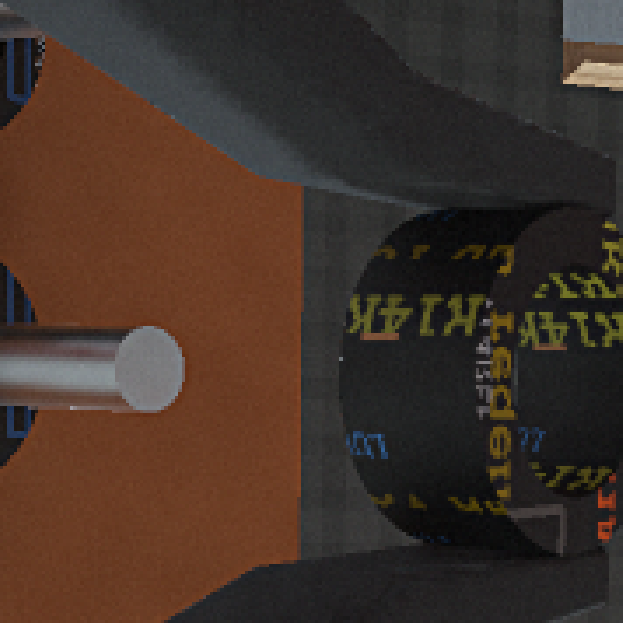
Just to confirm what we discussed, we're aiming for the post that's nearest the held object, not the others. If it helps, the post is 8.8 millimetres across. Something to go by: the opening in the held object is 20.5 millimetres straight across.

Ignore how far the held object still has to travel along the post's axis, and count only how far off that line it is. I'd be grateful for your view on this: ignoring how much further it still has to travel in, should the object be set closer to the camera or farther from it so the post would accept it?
farther
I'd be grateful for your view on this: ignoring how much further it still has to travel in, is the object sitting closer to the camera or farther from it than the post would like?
closer
